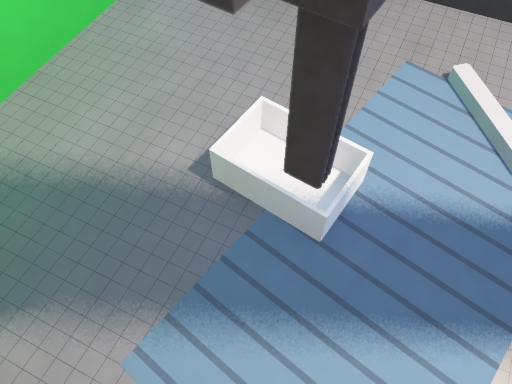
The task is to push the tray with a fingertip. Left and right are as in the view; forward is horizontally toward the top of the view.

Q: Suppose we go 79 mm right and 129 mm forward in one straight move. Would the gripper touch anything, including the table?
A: No.
